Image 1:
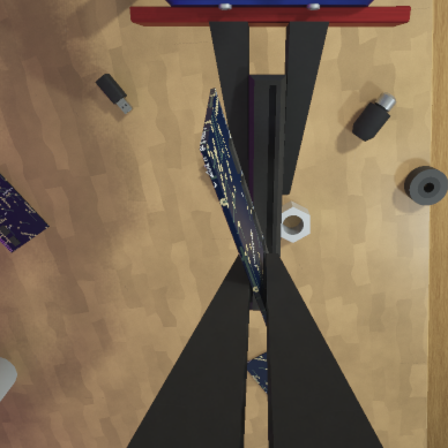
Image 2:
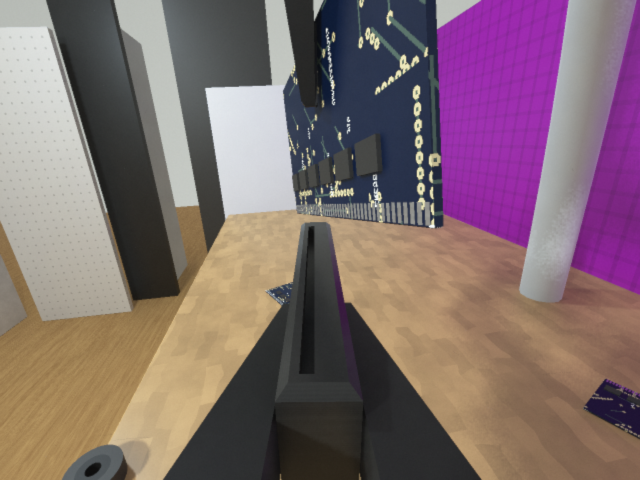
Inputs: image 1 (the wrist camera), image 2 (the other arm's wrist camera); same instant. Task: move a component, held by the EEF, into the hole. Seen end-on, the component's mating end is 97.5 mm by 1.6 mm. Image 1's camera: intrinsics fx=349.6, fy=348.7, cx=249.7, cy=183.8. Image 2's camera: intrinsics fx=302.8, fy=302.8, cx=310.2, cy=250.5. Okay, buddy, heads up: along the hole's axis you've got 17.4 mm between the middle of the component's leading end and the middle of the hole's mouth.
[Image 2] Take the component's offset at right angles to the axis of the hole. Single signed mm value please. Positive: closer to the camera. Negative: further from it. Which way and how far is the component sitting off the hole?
3
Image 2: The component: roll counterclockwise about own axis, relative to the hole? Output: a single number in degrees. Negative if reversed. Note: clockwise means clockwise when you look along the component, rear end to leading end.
16
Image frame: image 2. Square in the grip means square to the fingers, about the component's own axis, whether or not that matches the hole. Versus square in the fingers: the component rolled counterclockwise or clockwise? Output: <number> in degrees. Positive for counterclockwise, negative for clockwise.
15
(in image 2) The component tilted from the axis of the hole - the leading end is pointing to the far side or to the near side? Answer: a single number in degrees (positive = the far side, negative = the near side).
-10
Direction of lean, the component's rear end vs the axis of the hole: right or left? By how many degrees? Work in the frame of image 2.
5 deg left
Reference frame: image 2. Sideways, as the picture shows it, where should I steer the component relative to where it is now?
Further left
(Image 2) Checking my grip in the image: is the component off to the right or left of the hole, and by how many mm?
Right, 7 mm
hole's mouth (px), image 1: (270, 201)
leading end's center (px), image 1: (252, 209)
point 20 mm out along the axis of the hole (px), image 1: (271, 219)
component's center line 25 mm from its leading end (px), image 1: (257, 249)
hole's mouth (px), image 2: (310, 266)
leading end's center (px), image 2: (333, 217)
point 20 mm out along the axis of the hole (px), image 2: (308, 206)
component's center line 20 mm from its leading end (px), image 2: (326, 148)
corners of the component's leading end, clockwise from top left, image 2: (298, 213), (301, 213), (432, 226), (424, 227)
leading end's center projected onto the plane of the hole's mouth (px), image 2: (333, 269)
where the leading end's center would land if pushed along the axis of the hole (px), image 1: (253, 194)
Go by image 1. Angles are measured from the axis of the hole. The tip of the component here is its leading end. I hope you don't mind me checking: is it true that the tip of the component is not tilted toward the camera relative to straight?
No
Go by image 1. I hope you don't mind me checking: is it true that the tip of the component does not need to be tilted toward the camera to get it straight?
Yes
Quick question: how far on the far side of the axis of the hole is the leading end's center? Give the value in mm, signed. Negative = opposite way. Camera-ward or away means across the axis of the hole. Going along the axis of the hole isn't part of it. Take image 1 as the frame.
-3
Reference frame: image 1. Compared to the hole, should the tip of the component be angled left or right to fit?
Right.
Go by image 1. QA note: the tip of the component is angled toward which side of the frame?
Left
